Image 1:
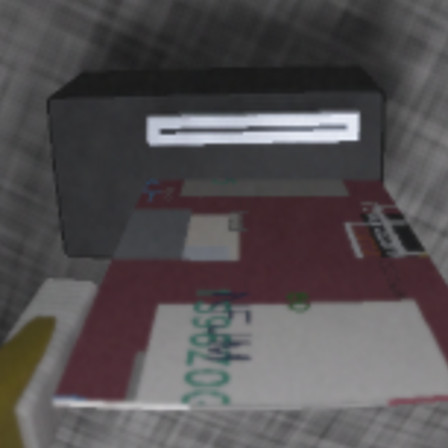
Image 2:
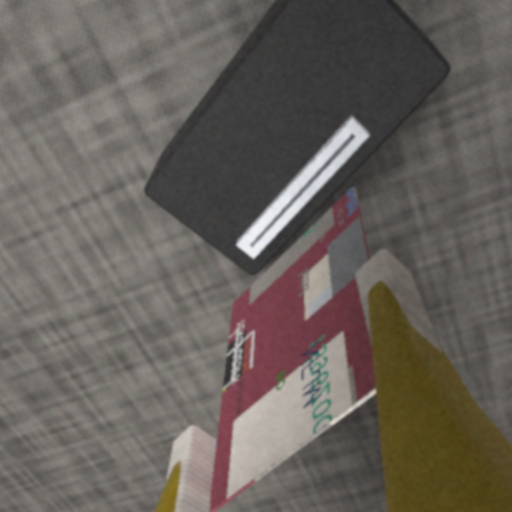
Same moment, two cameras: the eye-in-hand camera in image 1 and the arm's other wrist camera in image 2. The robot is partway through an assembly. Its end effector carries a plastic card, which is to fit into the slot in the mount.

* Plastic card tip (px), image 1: (264, 182)
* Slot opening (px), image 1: (253, 129)
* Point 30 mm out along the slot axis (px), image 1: (253, 160)
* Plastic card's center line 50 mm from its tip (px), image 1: (273, 274)
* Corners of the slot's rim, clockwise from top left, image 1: (161, 128), (345, 124), (345, 130), (161, 134)
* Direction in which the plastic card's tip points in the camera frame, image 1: [-0.08, -0.23, 0.97]
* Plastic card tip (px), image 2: (290, 249)
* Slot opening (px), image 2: (299, 194)
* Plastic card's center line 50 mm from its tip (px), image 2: (291, 347)
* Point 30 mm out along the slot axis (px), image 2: (299, 230)
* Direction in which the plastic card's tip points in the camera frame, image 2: [0.01, -0.64, 0.76]
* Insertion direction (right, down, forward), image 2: [0.03, -0.62, 0.79]
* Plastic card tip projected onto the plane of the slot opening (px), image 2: (291, 196)
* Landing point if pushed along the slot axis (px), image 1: (262, 134)
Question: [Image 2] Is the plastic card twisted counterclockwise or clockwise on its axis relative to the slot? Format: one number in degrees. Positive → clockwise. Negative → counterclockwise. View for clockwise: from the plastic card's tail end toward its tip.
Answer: 1
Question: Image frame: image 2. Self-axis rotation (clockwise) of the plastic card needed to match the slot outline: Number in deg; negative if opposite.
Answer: -1
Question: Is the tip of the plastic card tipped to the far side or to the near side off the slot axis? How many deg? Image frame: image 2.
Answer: Near side, 2 degrees
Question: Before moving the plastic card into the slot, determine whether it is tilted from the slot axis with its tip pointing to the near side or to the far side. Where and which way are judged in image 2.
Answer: Near side
